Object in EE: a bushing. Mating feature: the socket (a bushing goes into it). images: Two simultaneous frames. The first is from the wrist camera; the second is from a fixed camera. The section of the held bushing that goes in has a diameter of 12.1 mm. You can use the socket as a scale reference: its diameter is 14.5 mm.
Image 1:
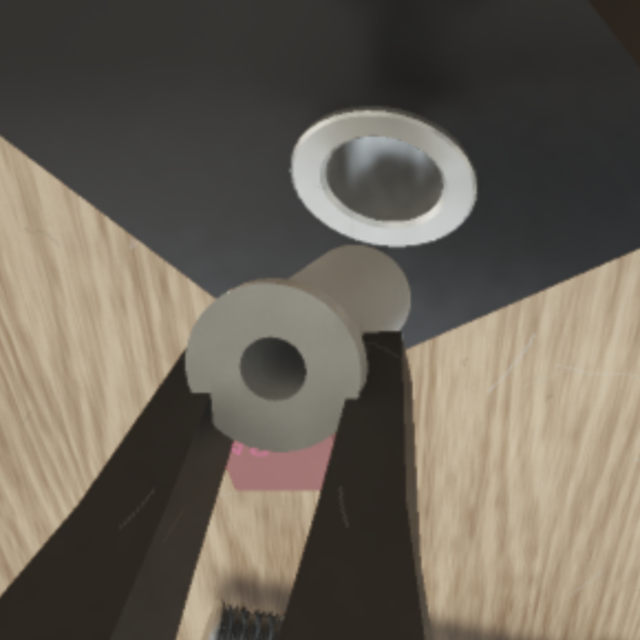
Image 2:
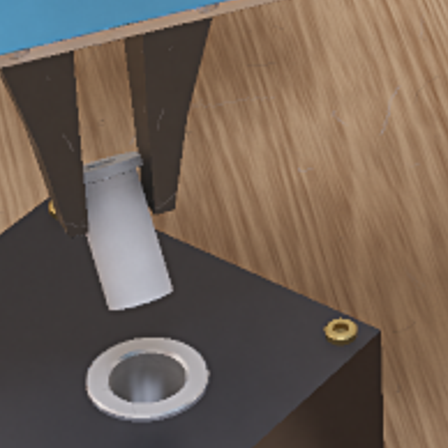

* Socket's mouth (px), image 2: (147, 375)
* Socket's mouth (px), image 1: (384, 184)

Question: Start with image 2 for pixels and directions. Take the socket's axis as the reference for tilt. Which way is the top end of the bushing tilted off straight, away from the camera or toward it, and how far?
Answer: Away from the camera, 31.6 degrees

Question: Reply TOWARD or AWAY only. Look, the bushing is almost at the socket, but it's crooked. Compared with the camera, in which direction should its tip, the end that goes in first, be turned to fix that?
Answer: AWAY
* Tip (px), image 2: (141, 299)

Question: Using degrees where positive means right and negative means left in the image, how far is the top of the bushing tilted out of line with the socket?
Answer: -11.7°
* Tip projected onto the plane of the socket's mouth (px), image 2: (147, 375)
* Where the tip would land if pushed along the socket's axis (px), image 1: (384, 184)
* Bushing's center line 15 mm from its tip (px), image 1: (314, 333)
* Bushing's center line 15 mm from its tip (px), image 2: (117, 222)
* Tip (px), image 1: (358, 296)
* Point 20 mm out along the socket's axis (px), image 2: (140, 294)
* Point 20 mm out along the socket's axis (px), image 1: (356, 303)

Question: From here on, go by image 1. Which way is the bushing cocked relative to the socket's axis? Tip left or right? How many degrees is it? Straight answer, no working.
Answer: 12.9 deg right

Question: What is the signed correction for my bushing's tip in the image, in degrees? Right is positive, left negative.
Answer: -12.9°

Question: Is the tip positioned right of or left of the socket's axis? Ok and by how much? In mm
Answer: 0.0 mm
